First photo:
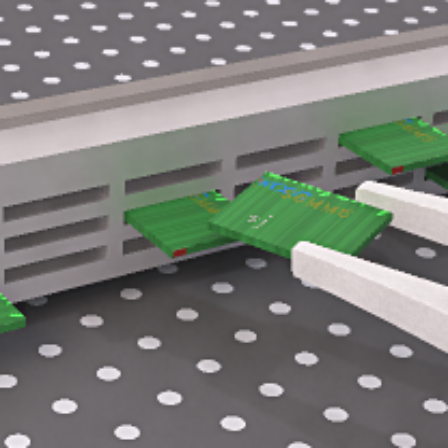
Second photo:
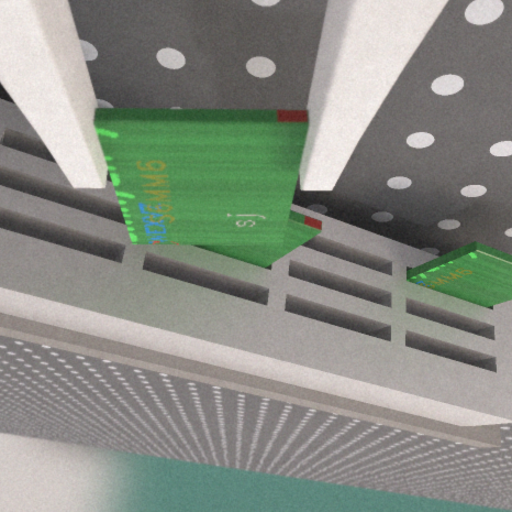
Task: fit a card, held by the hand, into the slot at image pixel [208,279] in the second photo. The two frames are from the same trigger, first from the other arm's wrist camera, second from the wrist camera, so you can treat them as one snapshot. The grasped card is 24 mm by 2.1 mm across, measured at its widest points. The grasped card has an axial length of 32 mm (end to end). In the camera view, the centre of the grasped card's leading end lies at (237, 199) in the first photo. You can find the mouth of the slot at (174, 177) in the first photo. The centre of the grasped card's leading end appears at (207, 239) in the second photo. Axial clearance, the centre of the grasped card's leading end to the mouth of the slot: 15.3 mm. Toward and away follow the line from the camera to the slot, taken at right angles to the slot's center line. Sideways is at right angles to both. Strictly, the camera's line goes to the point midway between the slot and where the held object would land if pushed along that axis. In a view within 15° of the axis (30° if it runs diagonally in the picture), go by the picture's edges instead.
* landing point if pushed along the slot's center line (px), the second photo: (175, 268)
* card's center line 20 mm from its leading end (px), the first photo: (316, 226)
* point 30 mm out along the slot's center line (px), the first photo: (249, 232)
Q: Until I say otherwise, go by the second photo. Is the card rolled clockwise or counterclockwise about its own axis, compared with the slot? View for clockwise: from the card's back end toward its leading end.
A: counterclockwise
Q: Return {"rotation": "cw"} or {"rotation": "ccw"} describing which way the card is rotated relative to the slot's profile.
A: {"rotation": "ccw"}
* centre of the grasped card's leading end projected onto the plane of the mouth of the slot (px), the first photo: (199, 172)
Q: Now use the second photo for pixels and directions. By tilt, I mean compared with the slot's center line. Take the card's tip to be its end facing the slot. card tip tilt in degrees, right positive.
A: 24
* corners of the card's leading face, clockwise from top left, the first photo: (206, 221), (265, 171), (265, 179), (207, 229)
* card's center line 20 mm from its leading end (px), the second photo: (204, 173)
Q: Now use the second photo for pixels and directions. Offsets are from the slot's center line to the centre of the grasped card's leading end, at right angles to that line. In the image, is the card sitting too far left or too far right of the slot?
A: Left
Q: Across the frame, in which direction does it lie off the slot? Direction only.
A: left
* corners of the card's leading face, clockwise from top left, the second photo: (133, 232), (281, 234), (282, 246), (132, 244)
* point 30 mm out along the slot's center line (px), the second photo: (289, 220)
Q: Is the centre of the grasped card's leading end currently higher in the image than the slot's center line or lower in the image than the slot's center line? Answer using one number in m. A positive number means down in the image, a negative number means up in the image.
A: -0.001
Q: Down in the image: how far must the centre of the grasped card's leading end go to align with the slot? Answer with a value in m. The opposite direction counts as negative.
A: 0.001
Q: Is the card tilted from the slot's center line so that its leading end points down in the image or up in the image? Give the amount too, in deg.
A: 4 degrees down
